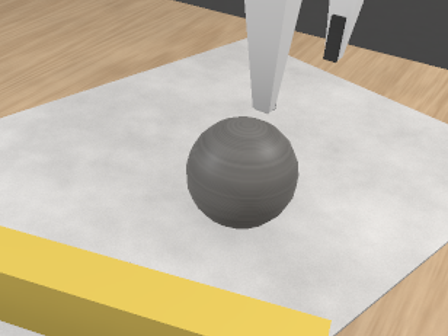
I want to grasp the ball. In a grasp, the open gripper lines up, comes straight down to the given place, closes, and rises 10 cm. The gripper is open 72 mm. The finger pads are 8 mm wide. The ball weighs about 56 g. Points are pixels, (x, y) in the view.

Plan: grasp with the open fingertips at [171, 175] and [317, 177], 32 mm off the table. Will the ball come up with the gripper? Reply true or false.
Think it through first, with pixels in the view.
Way in: clear.
The fingers overlap it by 24 mm from their tips.
Width at the pads: 54 mm
Once gripped, the pads press on it about 15° from head-on.
Weight: about 56 g
Center of mass: [241, 172], 8 mm horizontally from the middle of where it's gripped
The pads can hold that.
Answer: true
